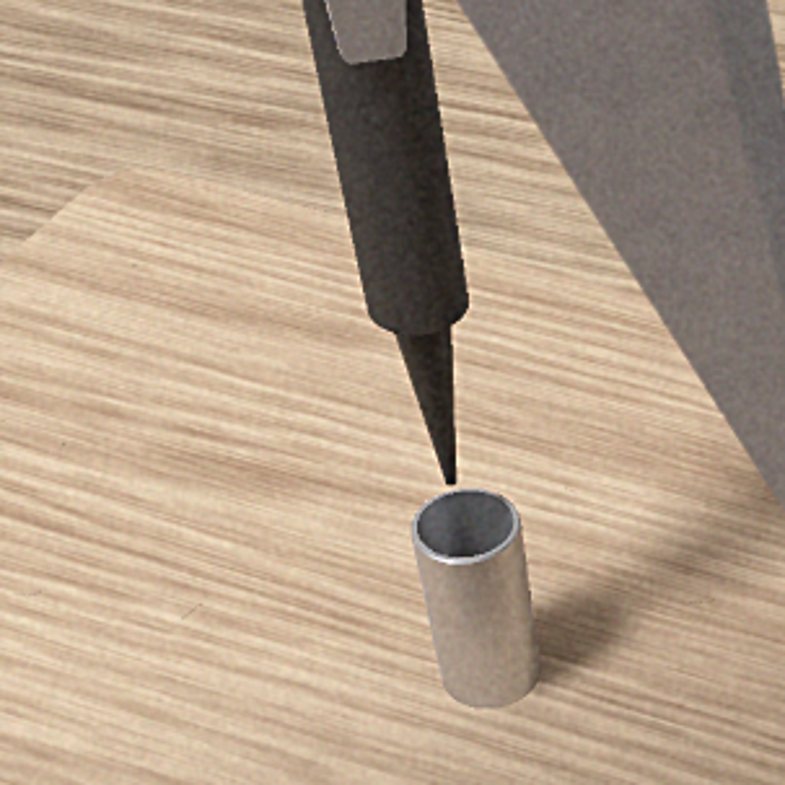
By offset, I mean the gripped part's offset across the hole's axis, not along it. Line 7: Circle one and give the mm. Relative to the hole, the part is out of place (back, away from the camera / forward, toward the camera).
Back, away from the camera, 1.3 mm
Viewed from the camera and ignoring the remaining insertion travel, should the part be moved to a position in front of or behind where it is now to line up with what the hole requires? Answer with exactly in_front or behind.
in_front
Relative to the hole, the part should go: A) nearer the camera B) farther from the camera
A
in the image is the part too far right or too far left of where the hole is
too far left
